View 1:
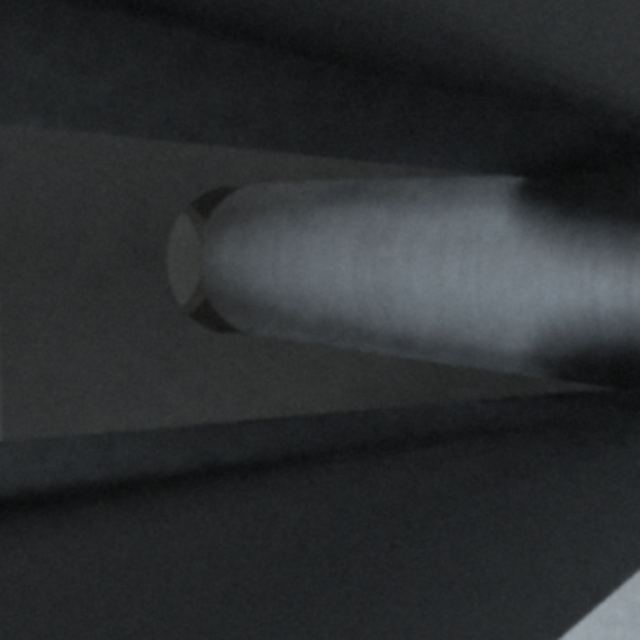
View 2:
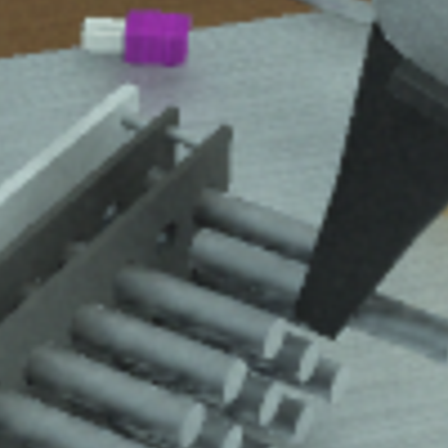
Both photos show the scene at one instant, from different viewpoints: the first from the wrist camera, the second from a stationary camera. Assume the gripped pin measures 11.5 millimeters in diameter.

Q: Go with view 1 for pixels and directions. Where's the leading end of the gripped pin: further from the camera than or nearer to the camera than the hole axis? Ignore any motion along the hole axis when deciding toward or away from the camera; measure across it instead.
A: nearer

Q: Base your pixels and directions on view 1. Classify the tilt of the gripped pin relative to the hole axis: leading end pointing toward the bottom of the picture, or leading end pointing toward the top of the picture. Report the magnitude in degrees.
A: up, 1 degree
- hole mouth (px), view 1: [238, 260]
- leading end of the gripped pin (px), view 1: [269, 259]
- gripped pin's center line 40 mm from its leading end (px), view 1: [607, 279]
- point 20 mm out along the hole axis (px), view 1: [361, 264]
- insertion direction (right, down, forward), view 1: [-0.61, -0.06, 0.79]
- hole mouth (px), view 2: [165, 243]
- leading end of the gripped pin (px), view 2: [199, 247]
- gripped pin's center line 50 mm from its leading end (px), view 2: [362, 309]
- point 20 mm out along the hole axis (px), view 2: [228, 266]
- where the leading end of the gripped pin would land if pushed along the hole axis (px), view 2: [166, 235]
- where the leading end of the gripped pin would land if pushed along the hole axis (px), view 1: [209, 258]
